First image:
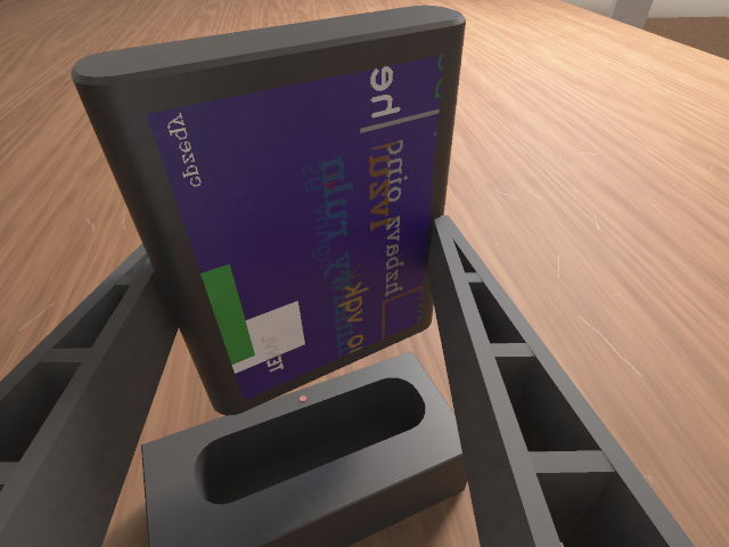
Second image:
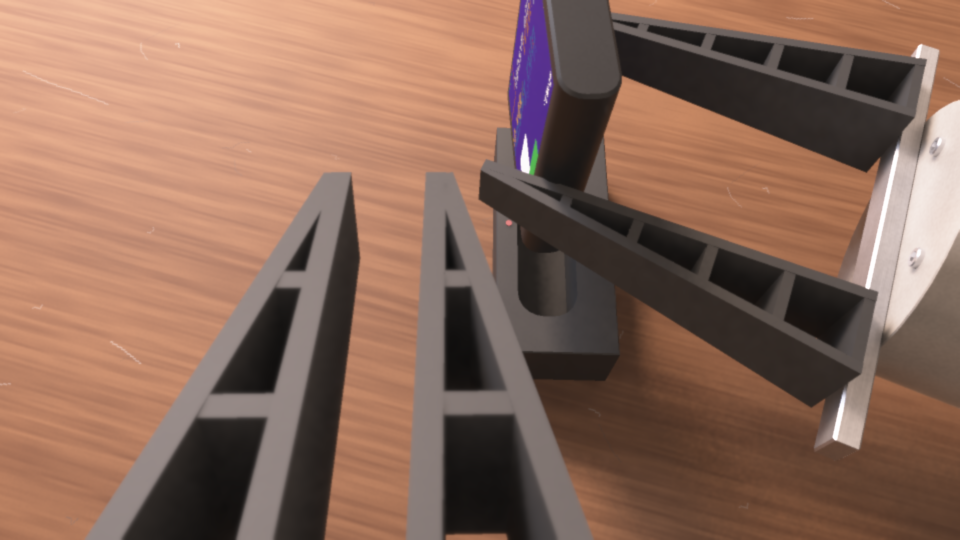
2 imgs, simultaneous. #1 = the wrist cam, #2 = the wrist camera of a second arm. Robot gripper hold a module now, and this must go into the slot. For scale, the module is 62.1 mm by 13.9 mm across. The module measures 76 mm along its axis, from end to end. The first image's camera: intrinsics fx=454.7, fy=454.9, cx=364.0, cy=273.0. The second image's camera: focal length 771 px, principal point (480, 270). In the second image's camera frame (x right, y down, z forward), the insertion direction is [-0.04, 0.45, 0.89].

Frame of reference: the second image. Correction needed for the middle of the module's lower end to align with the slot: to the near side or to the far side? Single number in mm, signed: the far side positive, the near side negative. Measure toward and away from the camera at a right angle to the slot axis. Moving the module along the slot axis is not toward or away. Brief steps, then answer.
The second image: leading end at (535, 164), slot at (545, 224)
The first image: leading end at (328, 351), slot at (316, 433)
Let g be the gap along the axis, d the offset away from the second image's camera, and s the offset to the right in the second image
s ≈ -7.0 mm
In the second image it looks 17.7 mm out along the axis: 0.51 g + 0.86 d + 0.02 s = 17.7
In the first image it looks 4.9 mm across the axis (right is positive): 1.0 d + 0.06 s = 4.9
Solving: g = 26.0 mm, d = 5.3 mm
Answer: -5.3
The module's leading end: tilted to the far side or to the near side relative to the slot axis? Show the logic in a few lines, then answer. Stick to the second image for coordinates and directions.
Leading end at (535, 164)
50 mm back along its center line: (558, 59)
If it were straight, that would be at (556, 52)
The difference has a component of 6.2 px to the near side
At about 3.02 px/mm, that's 6.2 / 3.02 = 2.1 mm
Its rear end leans asin(2.1 / 50) = 2° that way, so its leading end points to the far side
Answer: Far side
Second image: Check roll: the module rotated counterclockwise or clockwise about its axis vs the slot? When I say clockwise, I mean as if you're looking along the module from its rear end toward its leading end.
Counterclockwise
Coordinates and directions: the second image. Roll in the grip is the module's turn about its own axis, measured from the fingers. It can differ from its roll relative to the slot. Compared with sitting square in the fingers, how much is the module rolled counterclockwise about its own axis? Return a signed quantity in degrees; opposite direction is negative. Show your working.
Across its leading end, its midline runs from (516, 164) to (555, 163)
Square in the fingers, that would run from (517, 156) to (554, 171)
So it's rolled about 27° counterclockwise
Answer: 27
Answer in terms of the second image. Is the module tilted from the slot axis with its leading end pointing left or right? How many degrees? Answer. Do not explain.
1° left
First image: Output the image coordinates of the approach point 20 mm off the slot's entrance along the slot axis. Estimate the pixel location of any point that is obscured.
(312, 391)
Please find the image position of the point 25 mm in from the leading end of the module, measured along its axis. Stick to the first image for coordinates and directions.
(320, 281)
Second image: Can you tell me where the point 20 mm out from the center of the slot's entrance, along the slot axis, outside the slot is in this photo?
(552, 192)
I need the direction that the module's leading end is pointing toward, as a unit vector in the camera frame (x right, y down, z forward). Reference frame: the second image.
[-0.05, 0.41, 0.91]
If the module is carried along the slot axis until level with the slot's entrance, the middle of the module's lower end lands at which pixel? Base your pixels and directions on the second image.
(528, 207)
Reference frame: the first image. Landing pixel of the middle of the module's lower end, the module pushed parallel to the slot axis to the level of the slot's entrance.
(331, 409)
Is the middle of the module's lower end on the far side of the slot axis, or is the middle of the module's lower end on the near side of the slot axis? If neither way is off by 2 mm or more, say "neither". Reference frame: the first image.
Far side
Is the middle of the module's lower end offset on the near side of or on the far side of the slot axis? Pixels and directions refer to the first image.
Far side
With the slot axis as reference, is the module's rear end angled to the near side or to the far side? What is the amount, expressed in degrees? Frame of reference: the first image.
1° to the near side
